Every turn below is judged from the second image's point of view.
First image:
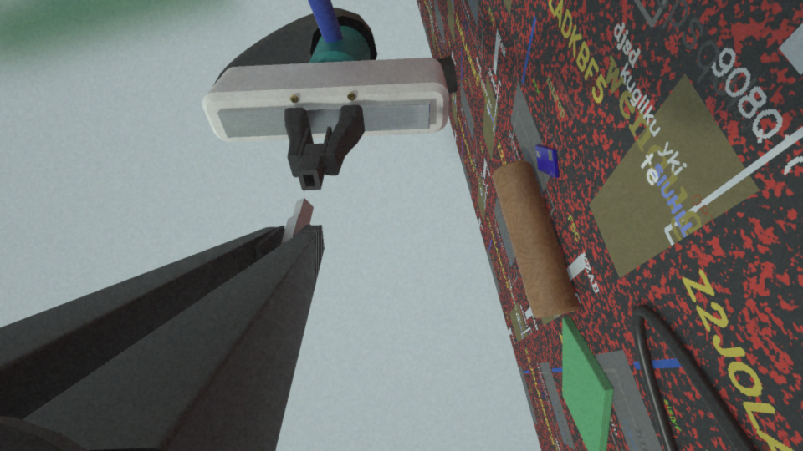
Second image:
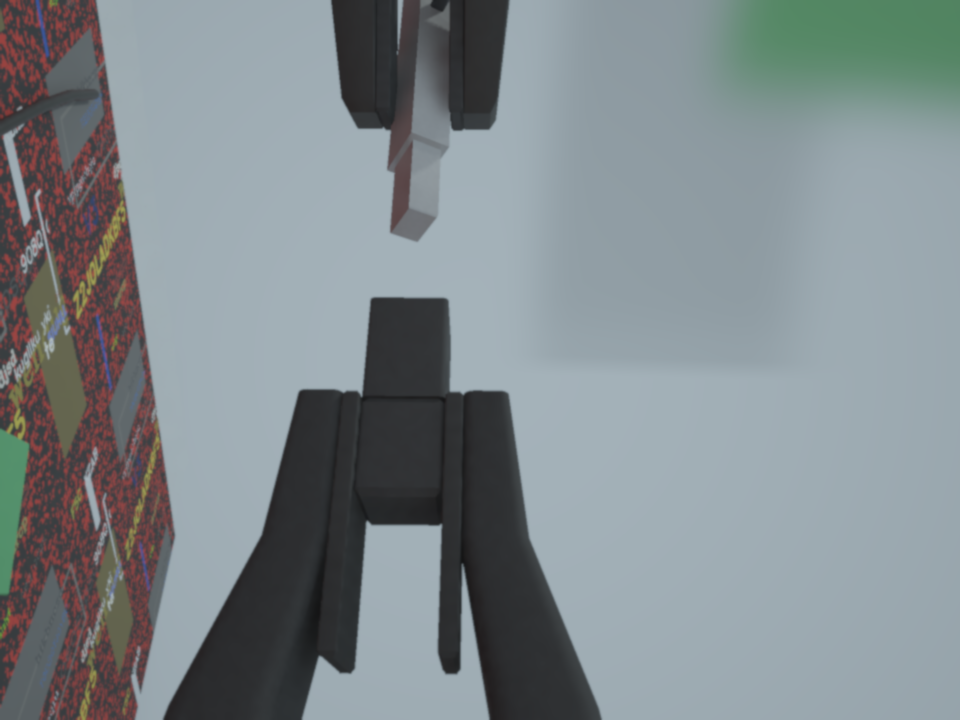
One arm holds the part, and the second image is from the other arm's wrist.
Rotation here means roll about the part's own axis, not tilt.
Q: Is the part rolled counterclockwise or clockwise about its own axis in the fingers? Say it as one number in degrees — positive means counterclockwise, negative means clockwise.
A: -28
